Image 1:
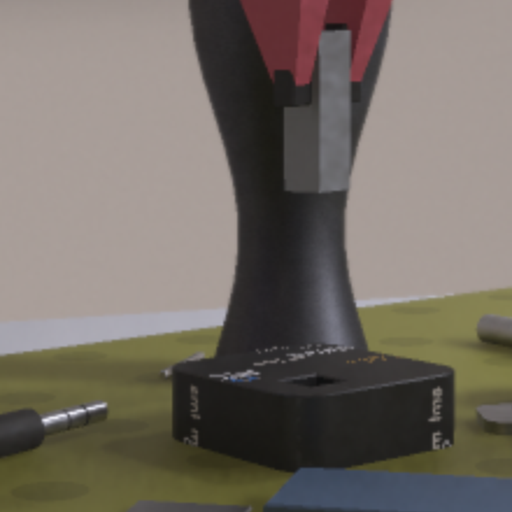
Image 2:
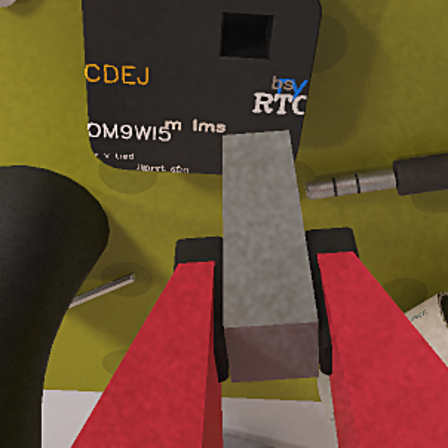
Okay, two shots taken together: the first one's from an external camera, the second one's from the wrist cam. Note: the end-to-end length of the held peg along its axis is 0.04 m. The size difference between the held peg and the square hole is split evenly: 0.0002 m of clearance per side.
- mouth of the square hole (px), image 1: (313, 380)
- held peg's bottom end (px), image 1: (317, 190)
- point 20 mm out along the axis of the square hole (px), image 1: (313, 306)
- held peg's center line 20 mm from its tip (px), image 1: (317, 112)
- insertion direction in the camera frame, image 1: [0.03, 0.98, 0.21]
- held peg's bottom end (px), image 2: (257, 158)
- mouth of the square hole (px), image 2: (246, 37)
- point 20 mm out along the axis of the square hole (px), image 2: (250, 79)
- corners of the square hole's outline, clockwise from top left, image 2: (224, 13), (274, 17), (268, 60), (220, 57)
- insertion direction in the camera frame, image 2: [-0.01, -0.55, 0.84]
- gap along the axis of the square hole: 50.7 mm
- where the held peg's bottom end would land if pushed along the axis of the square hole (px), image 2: (247, 31)
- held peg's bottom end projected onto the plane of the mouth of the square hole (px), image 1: (318, 381)

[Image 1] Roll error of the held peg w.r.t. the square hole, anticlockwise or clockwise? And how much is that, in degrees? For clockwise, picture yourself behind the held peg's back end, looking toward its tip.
9 deg anticlockwise

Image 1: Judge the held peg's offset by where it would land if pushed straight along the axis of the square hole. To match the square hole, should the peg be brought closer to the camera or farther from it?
Farther

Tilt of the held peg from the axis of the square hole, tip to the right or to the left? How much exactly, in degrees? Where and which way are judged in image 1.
0 deg
